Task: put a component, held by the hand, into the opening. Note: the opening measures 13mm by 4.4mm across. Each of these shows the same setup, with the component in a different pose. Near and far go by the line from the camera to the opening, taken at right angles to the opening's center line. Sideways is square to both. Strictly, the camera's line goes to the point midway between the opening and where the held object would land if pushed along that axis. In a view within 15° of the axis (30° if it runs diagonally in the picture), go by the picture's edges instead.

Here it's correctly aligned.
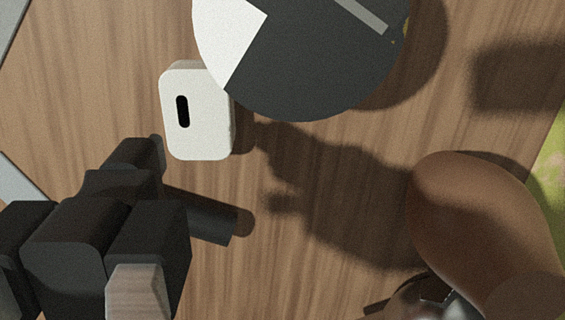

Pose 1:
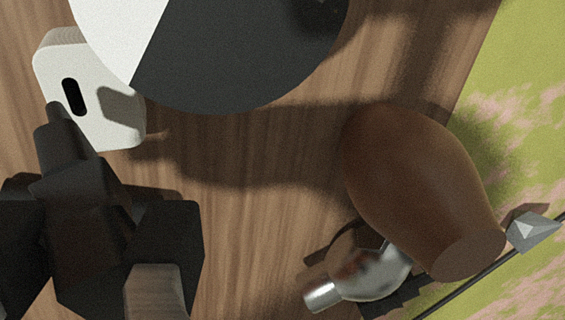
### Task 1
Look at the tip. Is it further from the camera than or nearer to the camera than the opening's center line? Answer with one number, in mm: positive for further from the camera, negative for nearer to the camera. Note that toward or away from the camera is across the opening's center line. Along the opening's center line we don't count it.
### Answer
-1.6

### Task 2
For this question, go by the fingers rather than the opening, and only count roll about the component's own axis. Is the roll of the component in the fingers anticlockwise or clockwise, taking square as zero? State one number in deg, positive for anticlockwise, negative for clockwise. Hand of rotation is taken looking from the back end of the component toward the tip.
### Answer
2.7

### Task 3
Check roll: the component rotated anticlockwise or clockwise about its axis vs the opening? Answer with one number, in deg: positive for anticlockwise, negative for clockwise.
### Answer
8.7

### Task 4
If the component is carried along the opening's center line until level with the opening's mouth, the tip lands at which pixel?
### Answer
(71, 91)

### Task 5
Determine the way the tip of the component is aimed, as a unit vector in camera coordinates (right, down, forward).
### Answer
[-0.49, -0.69, 0.53]

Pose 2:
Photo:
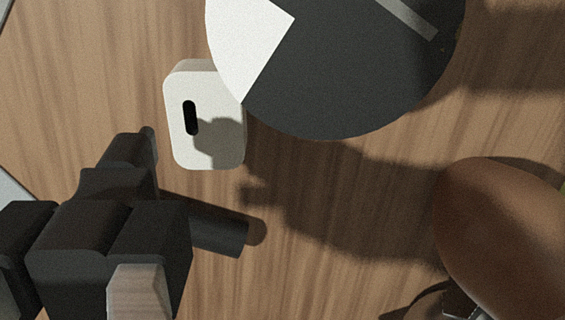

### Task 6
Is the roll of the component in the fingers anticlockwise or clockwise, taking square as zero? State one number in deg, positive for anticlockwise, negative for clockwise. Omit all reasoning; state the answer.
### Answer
-2.0

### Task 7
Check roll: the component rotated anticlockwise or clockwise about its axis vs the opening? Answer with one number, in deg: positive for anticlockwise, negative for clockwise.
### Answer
-2.0

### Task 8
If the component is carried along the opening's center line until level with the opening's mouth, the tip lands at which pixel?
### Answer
(165, 117)

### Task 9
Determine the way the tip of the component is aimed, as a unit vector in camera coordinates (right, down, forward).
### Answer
[-0.06, -0.53, 0.85]
